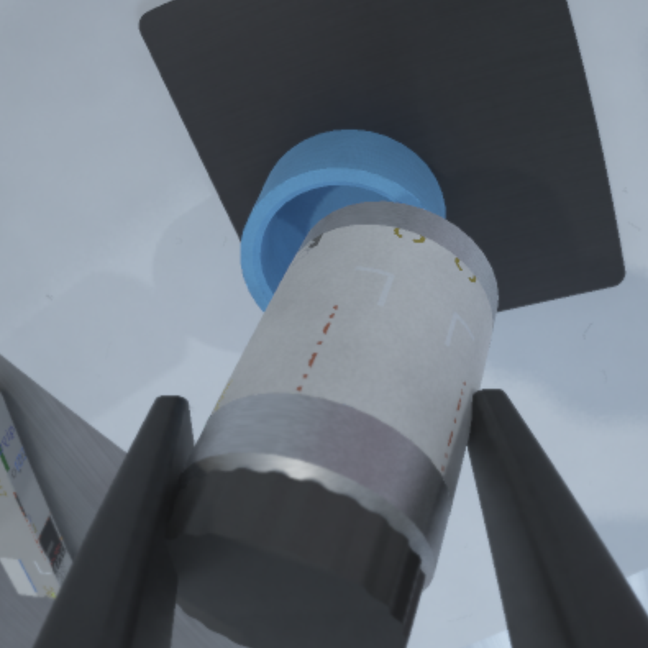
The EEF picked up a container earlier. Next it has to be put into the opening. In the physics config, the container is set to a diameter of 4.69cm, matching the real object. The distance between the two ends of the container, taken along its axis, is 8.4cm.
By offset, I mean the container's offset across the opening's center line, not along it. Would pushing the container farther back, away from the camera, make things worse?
No
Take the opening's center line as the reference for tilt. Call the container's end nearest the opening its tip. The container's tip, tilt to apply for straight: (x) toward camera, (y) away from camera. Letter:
y
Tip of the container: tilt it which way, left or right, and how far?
9.6° to the left
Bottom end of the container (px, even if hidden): (397, 282)
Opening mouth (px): (342, 265)
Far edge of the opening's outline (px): (333, 333)
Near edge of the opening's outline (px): (352, 188)
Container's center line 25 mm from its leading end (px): (369, 357)
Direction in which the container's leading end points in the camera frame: [0.28, -0.75, 0.60]
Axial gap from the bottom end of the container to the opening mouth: 45.6 mm
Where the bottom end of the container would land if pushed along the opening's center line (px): (404, 201)
